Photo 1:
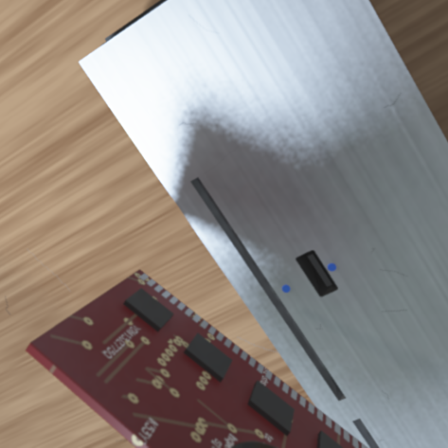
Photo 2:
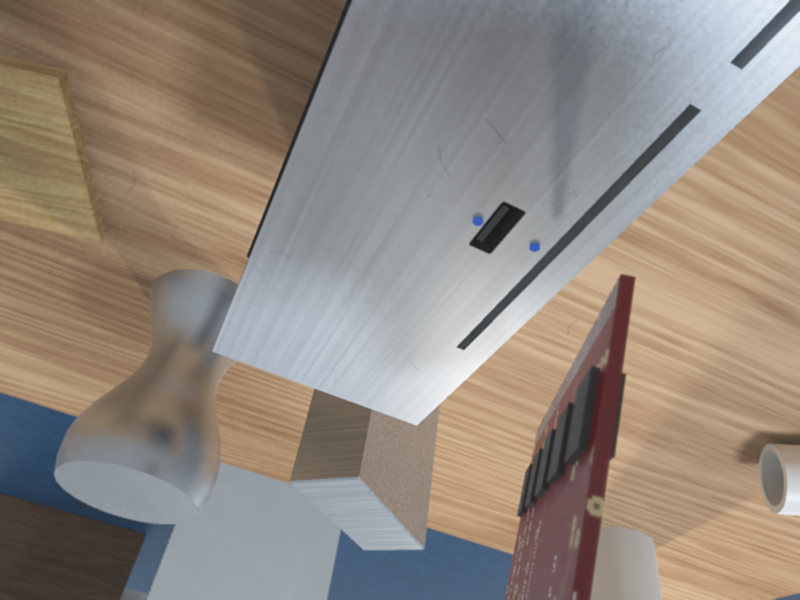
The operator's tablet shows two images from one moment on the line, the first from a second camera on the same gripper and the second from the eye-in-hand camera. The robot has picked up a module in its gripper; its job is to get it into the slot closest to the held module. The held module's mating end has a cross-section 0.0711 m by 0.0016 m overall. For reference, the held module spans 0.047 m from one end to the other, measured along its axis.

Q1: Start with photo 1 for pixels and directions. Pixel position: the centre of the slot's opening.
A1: (272, 294)
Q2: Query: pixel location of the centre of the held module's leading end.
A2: (274, 378)
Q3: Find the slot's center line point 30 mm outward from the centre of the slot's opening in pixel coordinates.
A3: (278, 376)
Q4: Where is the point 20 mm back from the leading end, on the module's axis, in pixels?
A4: (261, 425)
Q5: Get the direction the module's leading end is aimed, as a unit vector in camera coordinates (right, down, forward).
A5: [0.32, -0.05, 0.95]
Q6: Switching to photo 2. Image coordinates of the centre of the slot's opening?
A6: (551, 254)
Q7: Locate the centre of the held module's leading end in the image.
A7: (570, 377)
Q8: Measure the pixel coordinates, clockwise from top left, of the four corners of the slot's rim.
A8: (685, 108), (697, 114), (465, 348), (457, 345)
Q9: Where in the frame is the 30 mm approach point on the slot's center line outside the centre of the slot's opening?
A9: (557, 386)
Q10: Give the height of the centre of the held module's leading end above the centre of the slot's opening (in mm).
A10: 28.4 mm
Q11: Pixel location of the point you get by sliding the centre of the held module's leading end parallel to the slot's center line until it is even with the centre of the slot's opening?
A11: (563, 253)
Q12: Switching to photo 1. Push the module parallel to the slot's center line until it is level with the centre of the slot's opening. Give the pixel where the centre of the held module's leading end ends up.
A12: (268, 301)
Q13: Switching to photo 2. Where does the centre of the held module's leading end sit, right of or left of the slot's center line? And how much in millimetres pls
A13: Right, 2.0 mm
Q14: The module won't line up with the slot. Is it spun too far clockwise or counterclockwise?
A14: It's spun 26.0° too far counterclockwise.
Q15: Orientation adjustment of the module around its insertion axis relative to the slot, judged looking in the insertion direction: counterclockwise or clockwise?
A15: clockwise
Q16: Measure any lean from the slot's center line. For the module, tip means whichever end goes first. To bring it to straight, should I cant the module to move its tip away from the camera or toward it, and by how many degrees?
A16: Tip away from the camera, 14.8°
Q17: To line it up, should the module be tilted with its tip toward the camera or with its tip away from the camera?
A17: Tilt it 14.8° with its tip away from the camera.
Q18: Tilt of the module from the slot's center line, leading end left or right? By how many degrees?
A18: Right, 12.0°
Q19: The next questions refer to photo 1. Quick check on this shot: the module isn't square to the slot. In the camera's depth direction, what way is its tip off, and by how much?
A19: Away from the camera, 17.4°
